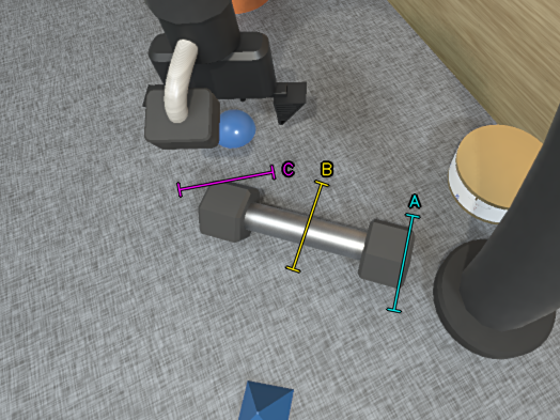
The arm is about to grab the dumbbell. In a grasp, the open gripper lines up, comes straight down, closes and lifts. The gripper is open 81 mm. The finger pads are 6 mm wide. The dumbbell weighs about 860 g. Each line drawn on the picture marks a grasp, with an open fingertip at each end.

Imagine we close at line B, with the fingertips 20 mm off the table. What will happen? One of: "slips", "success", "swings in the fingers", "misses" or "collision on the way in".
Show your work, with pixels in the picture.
Open fingertips: [292, 269] and [321, 183]
Way in: clear.
The fingers overlap it by 15 mm from their tips.
Width at the pads: 24 mm
Once gripped, the pads press on it head-on.
Weight: about 860 g
Center of mass: [305, 230], 1 mm horizontally from the middle of where it's gripped
The pads can hold that.
Answer: success
